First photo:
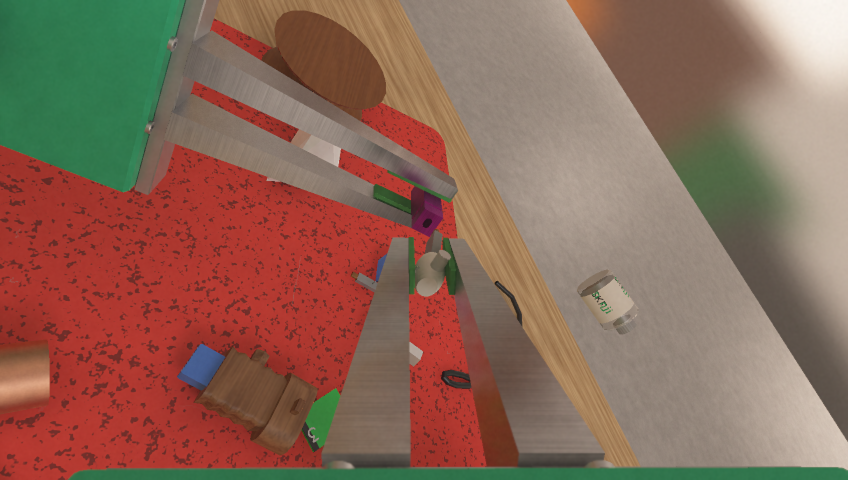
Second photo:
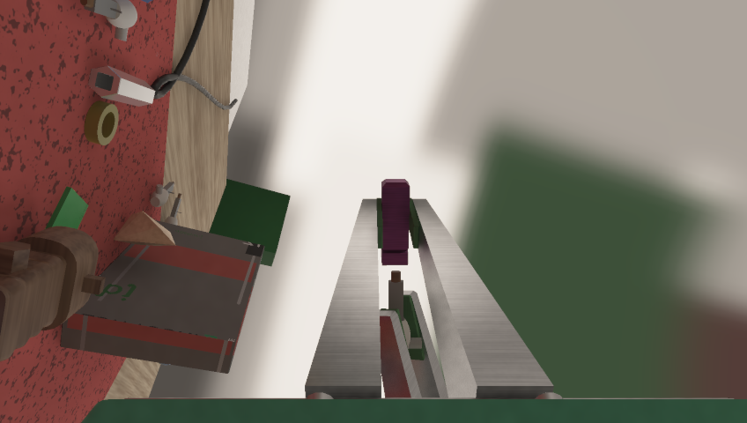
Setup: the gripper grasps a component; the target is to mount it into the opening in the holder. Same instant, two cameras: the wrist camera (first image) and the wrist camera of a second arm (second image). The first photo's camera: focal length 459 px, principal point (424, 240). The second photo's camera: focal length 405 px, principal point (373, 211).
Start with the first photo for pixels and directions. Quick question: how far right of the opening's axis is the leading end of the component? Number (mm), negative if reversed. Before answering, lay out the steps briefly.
Tip at (435, 232), opening at (427, 223)
Gap along the axis ≈ 6.5 mm
Pushed straight in, it lands at (434, 224)
Its miss has a component of 7.3 px right
Scale that way ≈ 2.35 px/mm
Offset = 7.3 / 2.35 = 3.1 mm
So: 3.1

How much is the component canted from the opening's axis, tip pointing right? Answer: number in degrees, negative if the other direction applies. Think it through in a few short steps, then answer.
Tip at (435, 232)
30 mm back along its center line: (429, 271)
If it were straight, that would be at (439, 278)
The difference has a component of 9.5 px left
At about 2.79 px/mm, that's 9.5 / 2.79 = 3.4 mm
Its tail end leans asin(3.4 / 30) = 7° that way, so its tip points right
So: 7

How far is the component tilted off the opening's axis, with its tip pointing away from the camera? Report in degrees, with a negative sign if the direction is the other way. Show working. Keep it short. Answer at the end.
Tip at (435, 232)
30 mm back along its center line: (429, 271)
If it were straight, that would be at (439, 278)
The difference has a component of 6.2 px closer to the camera
At about 2.2 px/mm, that's 6.2 / 2.2 = 2.8 mm
Its tail end leans asin(2.8 / 30) = 5° that way, so its tip points farther from the camera
So: 5

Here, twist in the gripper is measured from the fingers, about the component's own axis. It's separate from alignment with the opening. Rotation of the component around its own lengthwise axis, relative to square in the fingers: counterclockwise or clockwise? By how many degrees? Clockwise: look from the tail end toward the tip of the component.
clockwise, 27 degrees
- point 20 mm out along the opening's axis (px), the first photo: (428, 250)
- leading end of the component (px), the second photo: (395, 271)
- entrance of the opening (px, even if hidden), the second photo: (394, 260)
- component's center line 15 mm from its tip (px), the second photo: (396, 303)
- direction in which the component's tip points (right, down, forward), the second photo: [-0.01, -0.99, -0.16]
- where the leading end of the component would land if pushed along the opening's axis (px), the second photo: (396, 257)
